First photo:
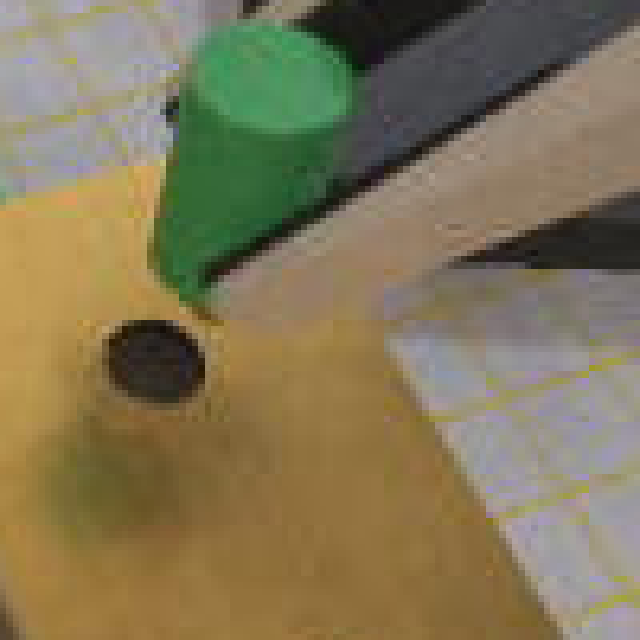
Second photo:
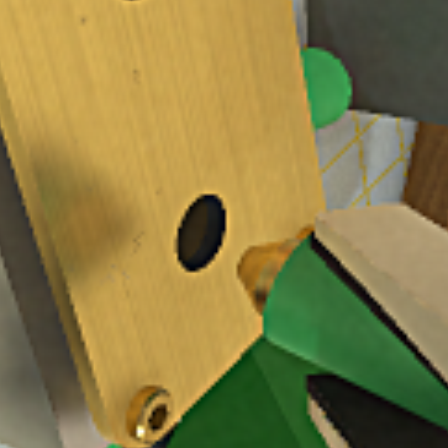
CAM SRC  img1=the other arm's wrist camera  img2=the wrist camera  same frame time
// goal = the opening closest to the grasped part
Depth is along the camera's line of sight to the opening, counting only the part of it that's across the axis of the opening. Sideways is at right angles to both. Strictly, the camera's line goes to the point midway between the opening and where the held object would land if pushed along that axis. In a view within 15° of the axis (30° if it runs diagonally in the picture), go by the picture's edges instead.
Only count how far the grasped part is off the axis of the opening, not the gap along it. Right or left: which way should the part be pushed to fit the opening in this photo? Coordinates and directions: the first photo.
It should be pushed to the left.
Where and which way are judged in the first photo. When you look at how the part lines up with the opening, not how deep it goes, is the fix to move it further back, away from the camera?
No
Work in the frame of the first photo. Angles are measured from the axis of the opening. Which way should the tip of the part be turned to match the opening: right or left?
Left
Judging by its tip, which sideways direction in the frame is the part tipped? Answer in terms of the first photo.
Right
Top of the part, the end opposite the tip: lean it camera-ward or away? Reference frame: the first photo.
Camera-ward
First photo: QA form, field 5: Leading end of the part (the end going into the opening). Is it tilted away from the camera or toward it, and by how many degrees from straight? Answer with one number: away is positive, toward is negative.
-9°
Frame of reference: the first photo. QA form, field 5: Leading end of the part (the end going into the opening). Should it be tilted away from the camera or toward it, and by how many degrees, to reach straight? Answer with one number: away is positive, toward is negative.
9°
